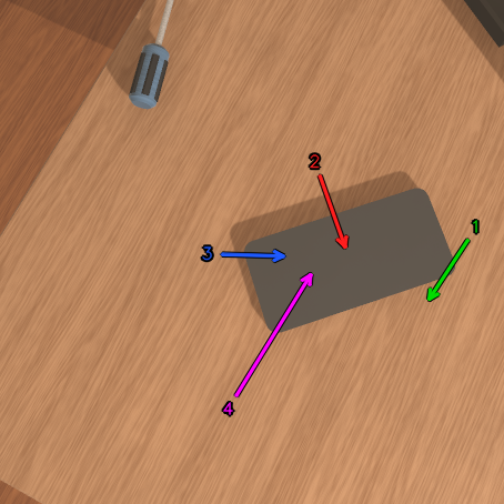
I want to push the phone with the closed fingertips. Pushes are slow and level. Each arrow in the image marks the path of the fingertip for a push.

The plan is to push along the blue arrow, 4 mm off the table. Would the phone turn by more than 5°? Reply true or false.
false
